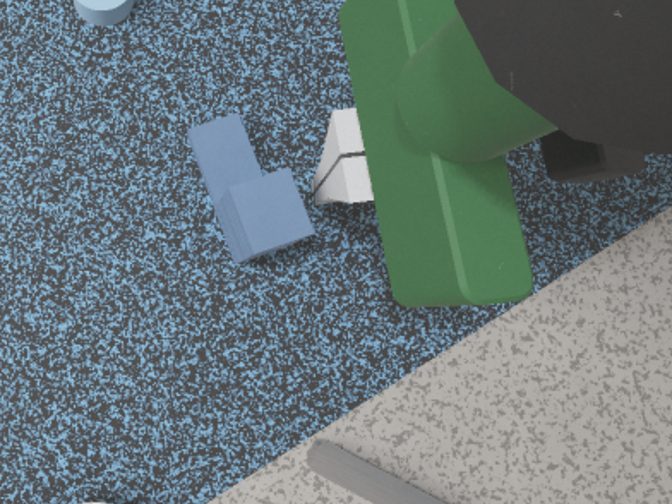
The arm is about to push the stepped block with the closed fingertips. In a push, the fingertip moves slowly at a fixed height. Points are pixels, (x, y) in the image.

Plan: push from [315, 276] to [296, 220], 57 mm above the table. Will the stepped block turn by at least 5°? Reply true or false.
true
